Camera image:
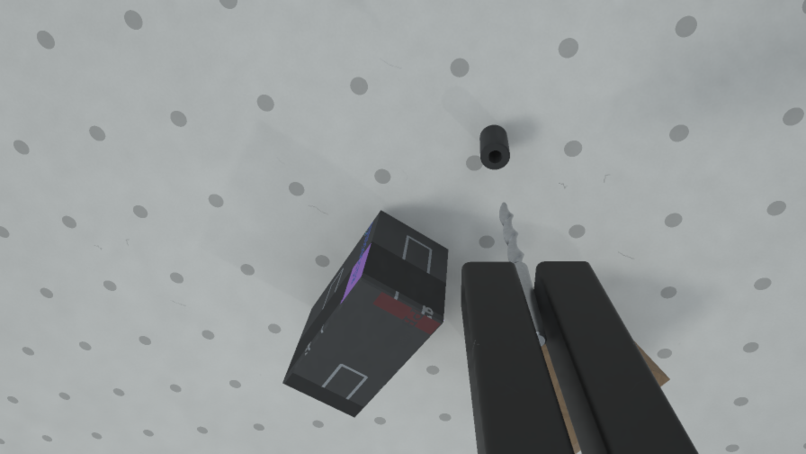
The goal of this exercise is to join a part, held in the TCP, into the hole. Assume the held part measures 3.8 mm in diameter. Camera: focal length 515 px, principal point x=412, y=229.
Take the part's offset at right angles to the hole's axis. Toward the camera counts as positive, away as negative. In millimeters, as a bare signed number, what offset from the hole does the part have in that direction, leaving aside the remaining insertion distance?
-2.3
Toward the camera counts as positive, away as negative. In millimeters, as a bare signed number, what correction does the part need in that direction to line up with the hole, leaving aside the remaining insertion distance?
2.3
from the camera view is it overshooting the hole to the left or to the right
to the right
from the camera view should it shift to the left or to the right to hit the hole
to the left
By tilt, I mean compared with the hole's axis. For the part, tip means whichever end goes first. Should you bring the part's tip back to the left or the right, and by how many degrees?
The right, 3°
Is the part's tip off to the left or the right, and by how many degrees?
The left, 3°
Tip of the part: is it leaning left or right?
Left.
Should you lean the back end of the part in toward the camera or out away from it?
away
